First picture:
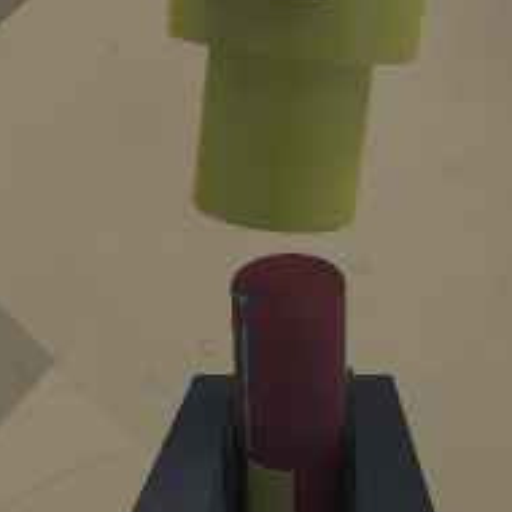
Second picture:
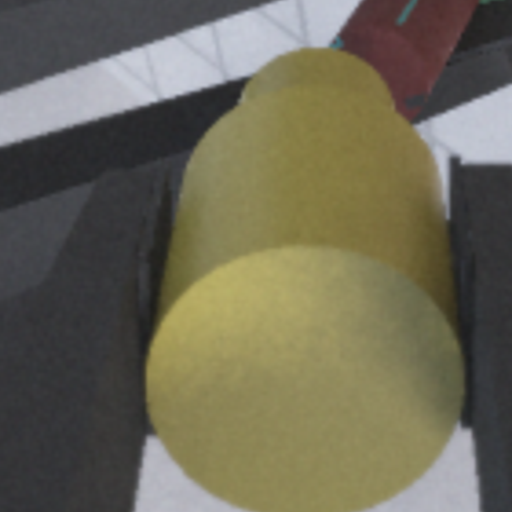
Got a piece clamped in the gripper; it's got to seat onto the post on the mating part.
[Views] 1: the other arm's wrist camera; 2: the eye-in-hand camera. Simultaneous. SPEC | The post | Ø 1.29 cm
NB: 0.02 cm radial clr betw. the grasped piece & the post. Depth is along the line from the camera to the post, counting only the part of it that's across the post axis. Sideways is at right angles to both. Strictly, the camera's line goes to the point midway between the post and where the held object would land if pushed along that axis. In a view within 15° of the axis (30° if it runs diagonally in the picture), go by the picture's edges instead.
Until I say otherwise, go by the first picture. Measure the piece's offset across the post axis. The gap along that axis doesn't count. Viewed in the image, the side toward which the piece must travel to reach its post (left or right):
Right
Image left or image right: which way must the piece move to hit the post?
Image right
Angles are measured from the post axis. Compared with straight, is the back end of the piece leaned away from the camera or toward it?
Away from the camera
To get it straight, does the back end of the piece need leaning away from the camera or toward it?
Toward the camera
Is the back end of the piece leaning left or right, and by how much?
Right, 7°
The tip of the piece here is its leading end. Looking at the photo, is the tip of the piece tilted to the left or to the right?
To the left.
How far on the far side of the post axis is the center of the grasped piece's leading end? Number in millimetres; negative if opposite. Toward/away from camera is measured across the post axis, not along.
-3
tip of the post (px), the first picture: x=288, y=283
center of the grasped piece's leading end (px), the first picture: x=273, y=210
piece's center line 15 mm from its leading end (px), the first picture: x=289, y=70
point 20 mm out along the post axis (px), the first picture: x=285, y=122
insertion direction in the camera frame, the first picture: [0.00, 0.92, 0.40]
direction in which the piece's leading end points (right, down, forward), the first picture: [-0.12, 0.98, 0.14]
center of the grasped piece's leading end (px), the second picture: x=316, y=118
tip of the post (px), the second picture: x=374, y=77
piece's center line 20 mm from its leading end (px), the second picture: x=312, y=217
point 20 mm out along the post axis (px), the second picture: x=322, y=160
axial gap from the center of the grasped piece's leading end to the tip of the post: 11 mm
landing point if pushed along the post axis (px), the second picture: x=346, y=73
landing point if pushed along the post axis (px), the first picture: x=275, y=299
